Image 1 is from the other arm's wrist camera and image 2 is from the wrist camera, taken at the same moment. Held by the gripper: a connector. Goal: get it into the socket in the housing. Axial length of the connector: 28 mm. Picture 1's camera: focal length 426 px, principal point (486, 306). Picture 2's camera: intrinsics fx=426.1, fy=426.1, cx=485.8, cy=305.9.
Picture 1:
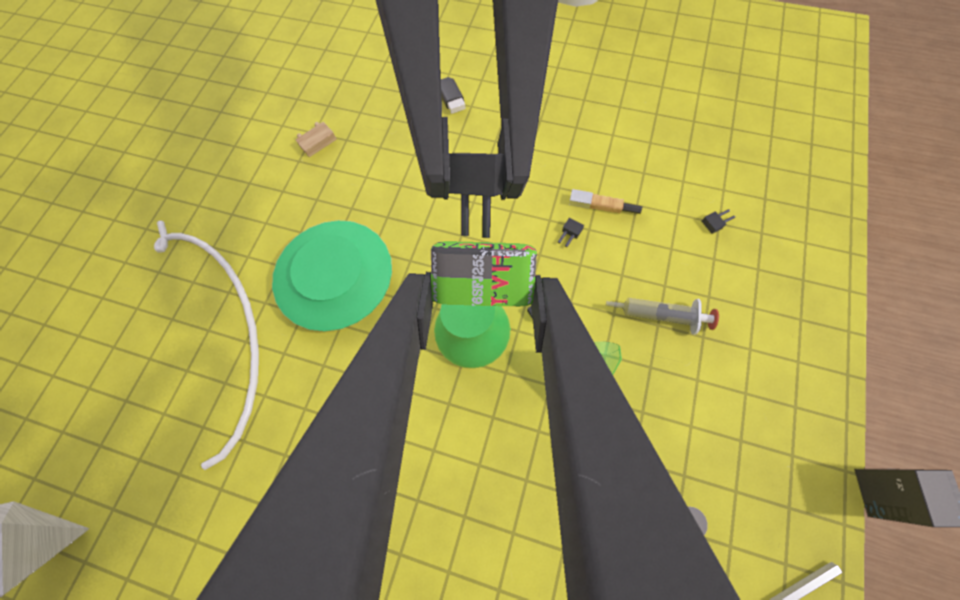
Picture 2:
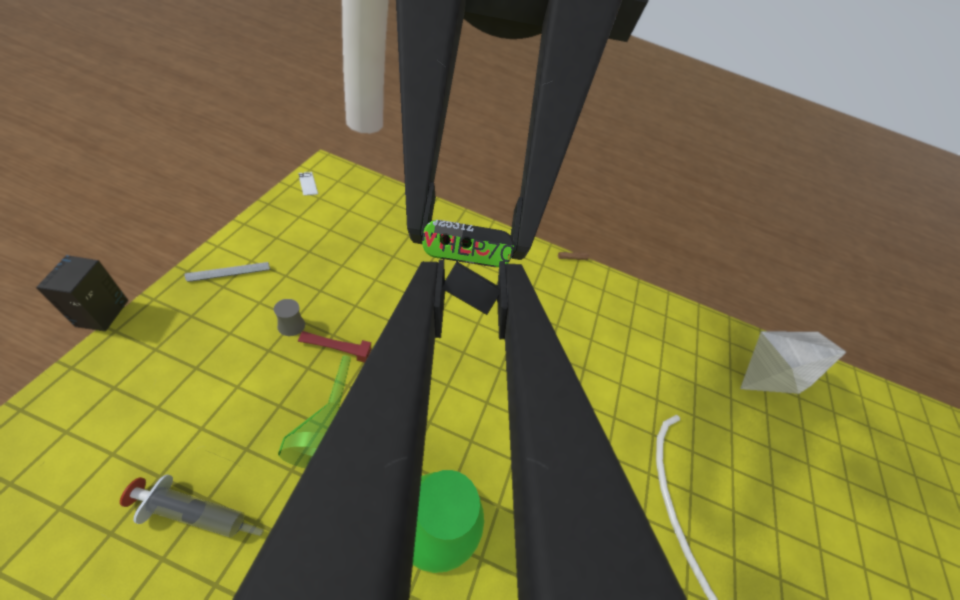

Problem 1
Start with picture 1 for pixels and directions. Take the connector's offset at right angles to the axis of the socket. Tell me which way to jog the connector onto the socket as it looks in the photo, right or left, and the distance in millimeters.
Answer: Right, 7.9 millimeters
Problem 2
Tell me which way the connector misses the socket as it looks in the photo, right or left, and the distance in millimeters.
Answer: Left, 7.9 millimeters
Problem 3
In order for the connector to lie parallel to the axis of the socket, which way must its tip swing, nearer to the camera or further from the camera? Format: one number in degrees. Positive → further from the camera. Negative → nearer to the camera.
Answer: 0.8
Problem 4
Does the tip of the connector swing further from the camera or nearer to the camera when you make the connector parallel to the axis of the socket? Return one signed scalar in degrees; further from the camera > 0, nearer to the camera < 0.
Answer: 0.8
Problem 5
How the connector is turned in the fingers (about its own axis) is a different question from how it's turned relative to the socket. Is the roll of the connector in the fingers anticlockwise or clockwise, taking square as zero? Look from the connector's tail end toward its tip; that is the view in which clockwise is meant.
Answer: clockwise
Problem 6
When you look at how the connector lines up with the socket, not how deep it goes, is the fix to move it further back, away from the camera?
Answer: No
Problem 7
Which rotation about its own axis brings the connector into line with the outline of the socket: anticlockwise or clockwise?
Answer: anticlockwise
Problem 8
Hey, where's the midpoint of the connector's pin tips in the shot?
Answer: (475, 236)
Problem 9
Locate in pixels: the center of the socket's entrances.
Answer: (498, 247)
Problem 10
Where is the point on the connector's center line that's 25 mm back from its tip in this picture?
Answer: (476, 161)
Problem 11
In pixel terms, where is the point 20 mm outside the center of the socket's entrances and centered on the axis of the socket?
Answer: (501, 183)
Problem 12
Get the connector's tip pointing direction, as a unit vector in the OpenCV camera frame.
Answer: [-0.02, 0.93, 0.37]
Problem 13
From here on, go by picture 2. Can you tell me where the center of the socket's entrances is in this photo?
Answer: (455, 241)
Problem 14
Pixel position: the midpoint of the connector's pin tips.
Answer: (471, 279)
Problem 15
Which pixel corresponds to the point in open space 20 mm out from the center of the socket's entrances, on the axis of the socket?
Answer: (453, 242)
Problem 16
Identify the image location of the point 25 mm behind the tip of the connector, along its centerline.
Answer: (471, 289)
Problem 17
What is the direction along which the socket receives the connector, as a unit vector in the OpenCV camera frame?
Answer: [-0.03, -0.17, 0.99]
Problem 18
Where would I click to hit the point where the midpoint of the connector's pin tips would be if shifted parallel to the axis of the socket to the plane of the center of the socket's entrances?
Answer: (471, 279)
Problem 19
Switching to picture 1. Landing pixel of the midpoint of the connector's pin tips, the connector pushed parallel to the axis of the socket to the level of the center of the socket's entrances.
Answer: (475, 237)
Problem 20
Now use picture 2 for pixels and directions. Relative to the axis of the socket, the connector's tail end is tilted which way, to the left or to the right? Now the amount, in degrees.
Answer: right, 0.6°
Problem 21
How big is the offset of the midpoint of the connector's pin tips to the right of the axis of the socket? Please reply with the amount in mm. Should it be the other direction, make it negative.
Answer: 5.6
